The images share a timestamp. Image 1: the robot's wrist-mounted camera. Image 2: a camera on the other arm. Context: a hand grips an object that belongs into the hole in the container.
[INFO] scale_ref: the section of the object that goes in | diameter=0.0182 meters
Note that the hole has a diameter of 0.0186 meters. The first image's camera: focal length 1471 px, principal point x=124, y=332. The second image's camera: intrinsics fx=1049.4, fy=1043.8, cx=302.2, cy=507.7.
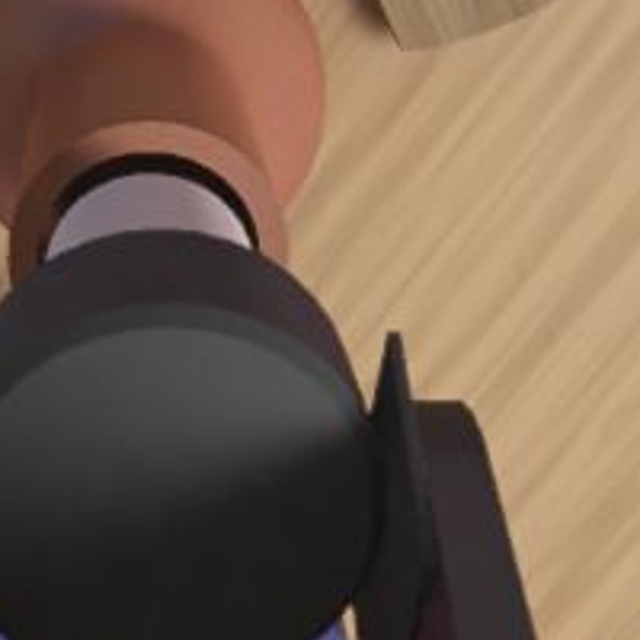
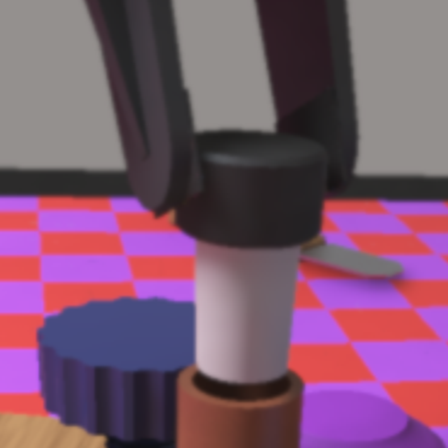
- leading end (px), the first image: x=149, y=273
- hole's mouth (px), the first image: x=148, y=259
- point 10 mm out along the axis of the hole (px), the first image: x=151, y=304
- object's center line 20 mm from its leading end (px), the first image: x=155, y=376
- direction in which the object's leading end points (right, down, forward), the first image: [-0.01, -0.39, 0.92]
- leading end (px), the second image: x=242, y=364
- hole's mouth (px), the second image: x=241, y=381
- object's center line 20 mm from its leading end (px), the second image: x=247, y=258
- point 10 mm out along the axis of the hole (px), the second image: x=243, y=330
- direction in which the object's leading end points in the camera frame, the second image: [-0.07, 0.86, 0.50]
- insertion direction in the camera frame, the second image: [-0.07, 0.86, 0.50]
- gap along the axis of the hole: 3 mm
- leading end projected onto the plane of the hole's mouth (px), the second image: x=241, y=381
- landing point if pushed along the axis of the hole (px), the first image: x=148, y=259
